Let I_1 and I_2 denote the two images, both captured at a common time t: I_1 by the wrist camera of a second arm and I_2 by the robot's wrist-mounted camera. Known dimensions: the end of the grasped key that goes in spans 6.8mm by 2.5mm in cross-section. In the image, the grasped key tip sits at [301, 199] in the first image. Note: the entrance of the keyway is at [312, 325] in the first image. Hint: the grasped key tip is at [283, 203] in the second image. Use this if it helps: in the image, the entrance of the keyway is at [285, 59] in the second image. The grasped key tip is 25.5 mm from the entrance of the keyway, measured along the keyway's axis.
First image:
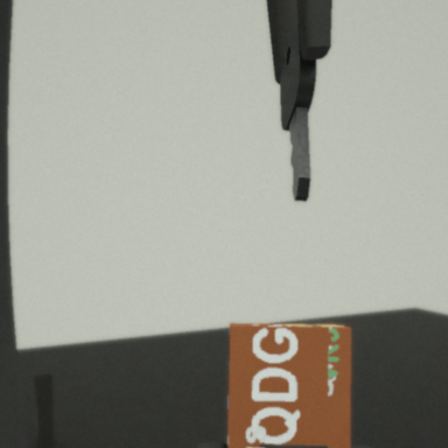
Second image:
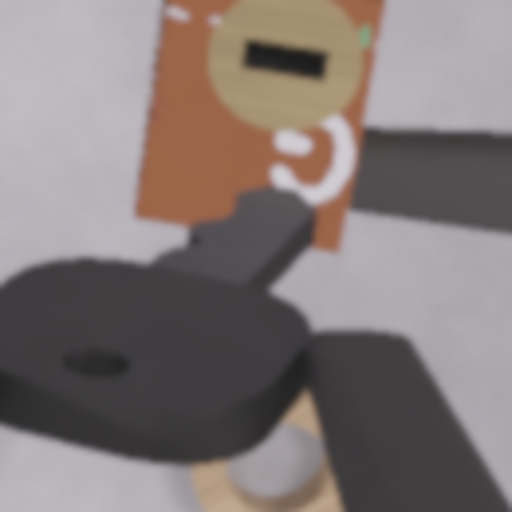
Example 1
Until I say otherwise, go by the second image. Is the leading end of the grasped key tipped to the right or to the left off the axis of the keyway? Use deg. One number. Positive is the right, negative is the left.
19
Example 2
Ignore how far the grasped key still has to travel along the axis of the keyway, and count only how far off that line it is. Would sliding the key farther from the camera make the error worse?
Yes
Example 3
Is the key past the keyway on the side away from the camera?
Yes
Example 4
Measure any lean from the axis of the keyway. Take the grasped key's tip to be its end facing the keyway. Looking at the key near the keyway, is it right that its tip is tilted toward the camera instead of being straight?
No
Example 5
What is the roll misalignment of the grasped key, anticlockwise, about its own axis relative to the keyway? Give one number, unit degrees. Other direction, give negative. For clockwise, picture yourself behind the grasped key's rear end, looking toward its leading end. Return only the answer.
6
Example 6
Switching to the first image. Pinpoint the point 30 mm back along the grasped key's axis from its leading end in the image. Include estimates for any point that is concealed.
[297, 77]
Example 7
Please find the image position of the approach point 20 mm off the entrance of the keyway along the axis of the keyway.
[313, 226]
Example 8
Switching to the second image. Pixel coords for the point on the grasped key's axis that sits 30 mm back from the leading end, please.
[130, 355]
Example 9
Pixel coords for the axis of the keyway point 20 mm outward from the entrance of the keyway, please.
[289, 145]
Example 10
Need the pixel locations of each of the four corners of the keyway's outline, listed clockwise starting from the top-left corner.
[245, 37], [329, 51], [324, 81], [240, 68]
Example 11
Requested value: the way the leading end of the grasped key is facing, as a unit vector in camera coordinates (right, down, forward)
[0.48, -0.18, 0.86]
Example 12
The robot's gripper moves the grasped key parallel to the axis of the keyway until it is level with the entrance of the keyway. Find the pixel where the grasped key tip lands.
[279, 86]
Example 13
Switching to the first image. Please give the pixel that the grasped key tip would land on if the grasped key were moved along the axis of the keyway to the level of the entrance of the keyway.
[300, 325]
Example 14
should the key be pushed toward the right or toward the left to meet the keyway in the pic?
toward the right
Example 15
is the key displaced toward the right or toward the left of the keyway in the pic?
toward the left
